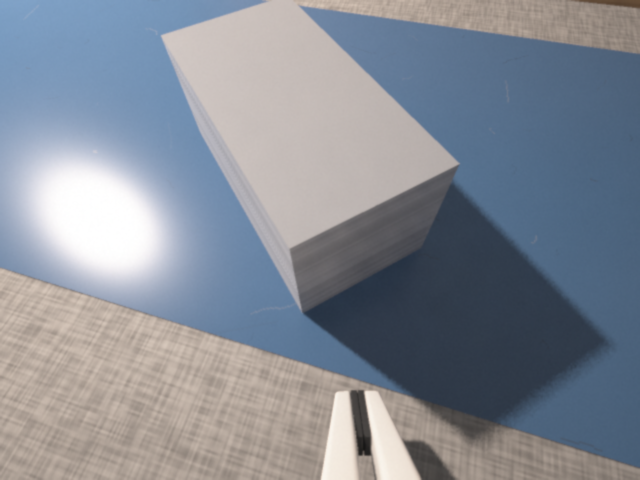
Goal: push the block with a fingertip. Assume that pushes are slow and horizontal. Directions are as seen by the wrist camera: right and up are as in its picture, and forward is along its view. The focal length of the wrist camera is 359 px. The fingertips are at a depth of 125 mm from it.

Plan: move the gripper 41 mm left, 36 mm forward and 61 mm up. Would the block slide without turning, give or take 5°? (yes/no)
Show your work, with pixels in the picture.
The push goes from [357, 398] to [257, 226].
In the picture, it goes mostly up.
The center of mass is at [294, 144]. Projected to the push's height, it's at [296, 166].
The push's line passes left of the center of mass.
Pushing up, left of the center of mass, turns it clockwise.
Answer: no
